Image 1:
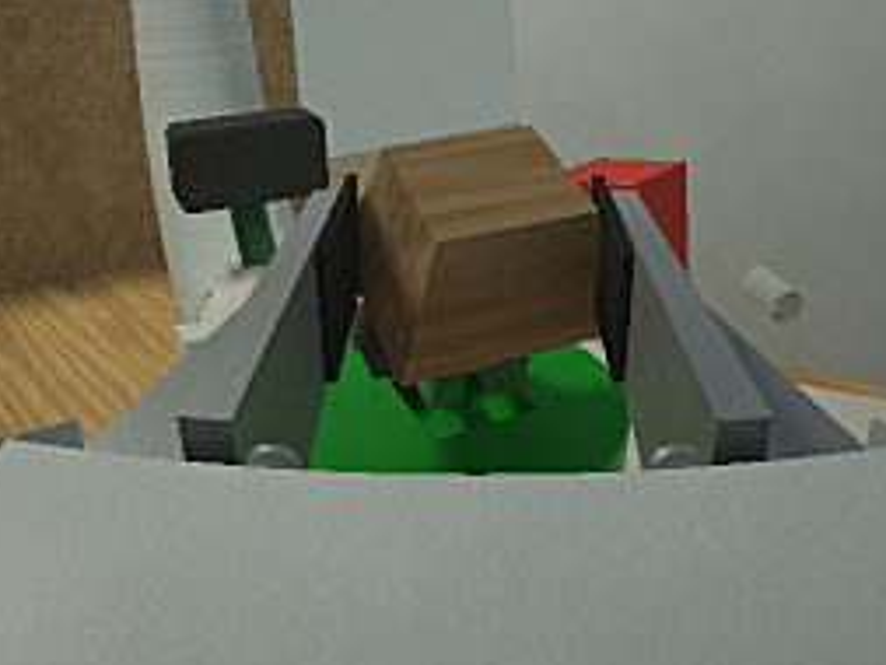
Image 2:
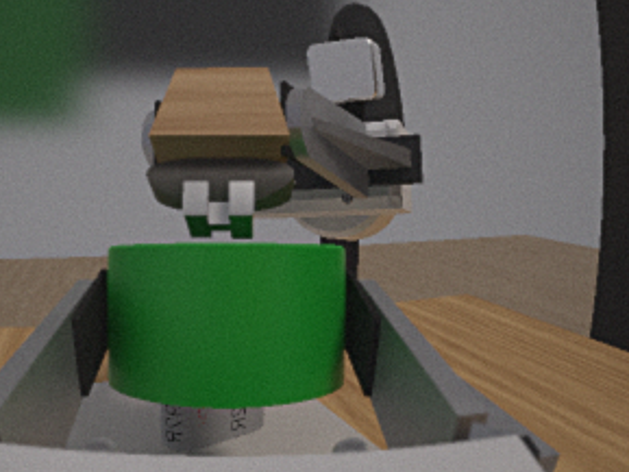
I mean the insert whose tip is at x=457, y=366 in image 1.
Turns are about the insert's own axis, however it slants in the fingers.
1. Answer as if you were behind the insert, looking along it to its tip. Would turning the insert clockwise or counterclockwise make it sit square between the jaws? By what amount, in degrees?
23.2° clockwise
